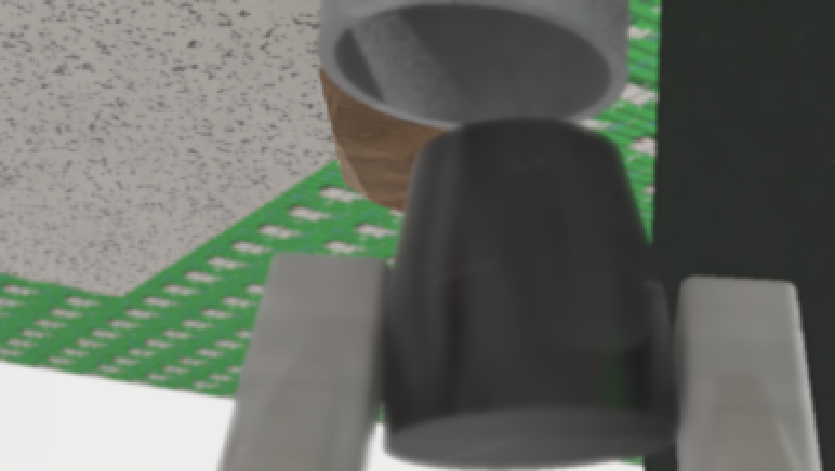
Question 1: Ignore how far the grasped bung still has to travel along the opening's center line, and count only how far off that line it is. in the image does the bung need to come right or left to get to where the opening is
left
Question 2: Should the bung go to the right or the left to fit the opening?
It should go to the left.
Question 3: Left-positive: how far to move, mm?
4.5 mm
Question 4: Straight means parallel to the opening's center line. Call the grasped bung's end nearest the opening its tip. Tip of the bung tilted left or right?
Left
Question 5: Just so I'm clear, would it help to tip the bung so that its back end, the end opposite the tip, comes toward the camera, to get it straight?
No
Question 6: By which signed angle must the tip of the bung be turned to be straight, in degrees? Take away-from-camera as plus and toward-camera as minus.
-2°
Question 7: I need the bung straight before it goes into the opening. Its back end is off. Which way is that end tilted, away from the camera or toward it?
Toward the camera.
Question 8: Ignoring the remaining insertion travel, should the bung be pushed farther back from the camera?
Yes.
